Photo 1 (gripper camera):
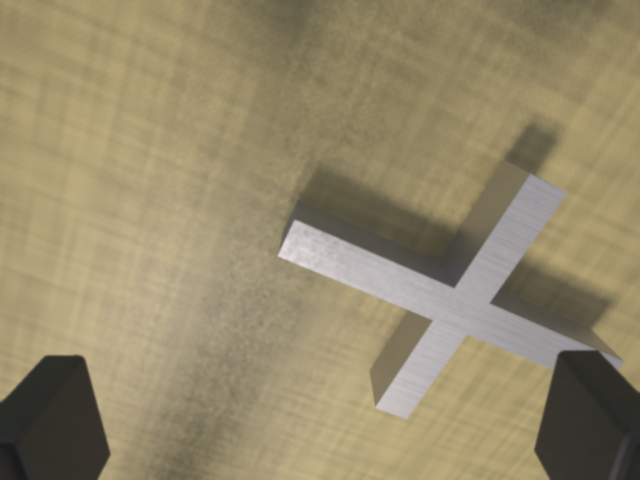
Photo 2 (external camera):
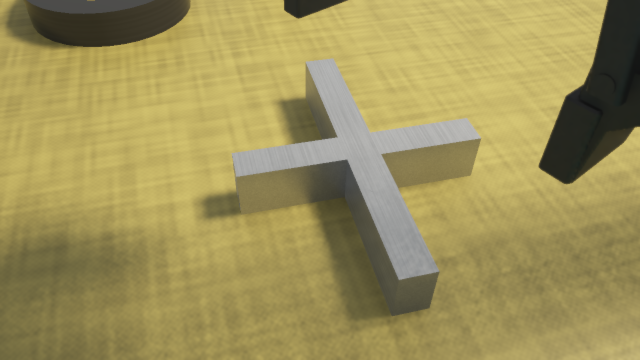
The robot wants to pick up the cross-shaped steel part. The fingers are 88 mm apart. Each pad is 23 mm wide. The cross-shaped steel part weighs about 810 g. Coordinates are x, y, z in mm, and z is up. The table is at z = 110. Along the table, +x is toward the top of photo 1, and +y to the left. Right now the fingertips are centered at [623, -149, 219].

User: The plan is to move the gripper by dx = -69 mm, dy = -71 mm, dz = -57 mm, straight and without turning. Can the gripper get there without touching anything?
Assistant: Yes

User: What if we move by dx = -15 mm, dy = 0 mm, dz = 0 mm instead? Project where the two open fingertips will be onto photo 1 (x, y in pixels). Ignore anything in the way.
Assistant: [113, 460] and [530, 456]

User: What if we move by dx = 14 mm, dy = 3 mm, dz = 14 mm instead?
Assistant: [20, 407] and [587, 402]
